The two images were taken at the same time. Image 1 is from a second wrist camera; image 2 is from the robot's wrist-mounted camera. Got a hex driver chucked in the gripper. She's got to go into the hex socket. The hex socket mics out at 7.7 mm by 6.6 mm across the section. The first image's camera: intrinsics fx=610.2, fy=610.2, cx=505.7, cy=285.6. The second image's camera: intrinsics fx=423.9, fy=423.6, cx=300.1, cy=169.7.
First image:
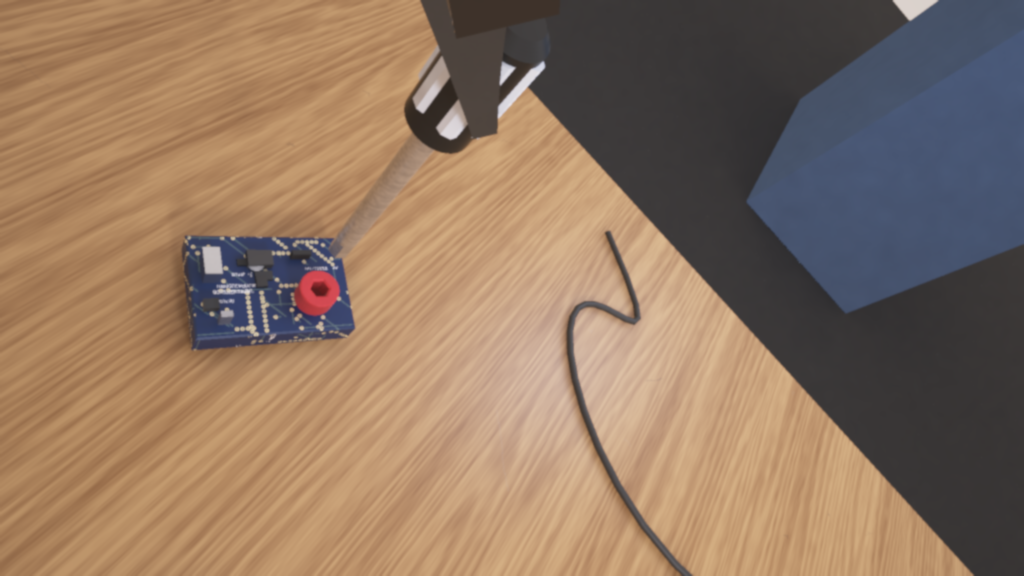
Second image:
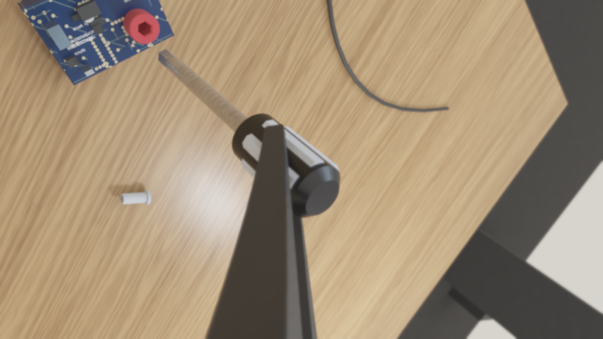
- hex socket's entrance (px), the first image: [320, 288]
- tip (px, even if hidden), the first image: [338, 250]
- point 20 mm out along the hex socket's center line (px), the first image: [335, 266]
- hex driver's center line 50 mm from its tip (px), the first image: [392, 180]
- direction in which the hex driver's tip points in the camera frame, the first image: [-0.53, 0.36, 0.77]
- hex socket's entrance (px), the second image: [144, 29]
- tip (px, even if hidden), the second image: [164, 56]
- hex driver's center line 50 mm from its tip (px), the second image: [215, 101]
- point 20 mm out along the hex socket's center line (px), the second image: [159, 40]
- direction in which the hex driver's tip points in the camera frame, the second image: [-0.60, -0.52, 0.61]
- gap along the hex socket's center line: 35.6 mm
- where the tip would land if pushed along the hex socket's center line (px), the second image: [138, 34]
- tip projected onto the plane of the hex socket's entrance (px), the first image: [310, 290]
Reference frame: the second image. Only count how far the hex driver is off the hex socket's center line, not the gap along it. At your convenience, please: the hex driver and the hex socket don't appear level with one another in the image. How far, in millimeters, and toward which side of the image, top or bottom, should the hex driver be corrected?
Toward the top, 1.8 mm
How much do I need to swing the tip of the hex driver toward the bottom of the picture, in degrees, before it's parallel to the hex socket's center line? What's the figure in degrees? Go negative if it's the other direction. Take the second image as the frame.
2.3
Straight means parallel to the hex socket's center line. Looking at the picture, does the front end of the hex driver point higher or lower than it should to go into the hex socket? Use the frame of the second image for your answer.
higher
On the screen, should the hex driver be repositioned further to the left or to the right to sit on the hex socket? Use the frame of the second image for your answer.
It should be repositioned further to the right.
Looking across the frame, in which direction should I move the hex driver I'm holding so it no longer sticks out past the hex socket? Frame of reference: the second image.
To the right.
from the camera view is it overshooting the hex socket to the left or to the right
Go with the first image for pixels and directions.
to the left
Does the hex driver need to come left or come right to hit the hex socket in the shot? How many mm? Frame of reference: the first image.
Right, 3.7 mm
